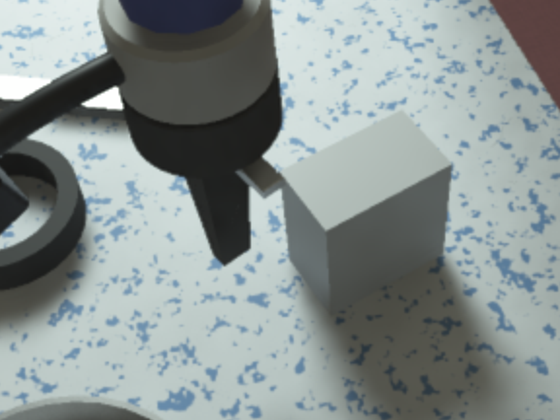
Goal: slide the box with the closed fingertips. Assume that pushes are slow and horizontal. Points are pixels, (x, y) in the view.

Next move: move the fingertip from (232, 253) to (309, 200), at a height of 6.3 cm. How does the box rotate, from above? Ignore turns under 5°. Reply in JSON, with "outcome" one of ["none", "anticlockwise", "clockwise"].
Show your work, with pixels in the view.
In the view, it goes mostly right.
The center of mass is at (366, 214). Projected to the push's height, it's at (365, 192).
The push's line passes above the center of mass.
Pushing right, above the center of mass, turns it clockwise.
Answer: {"outcome": "clockwise"}
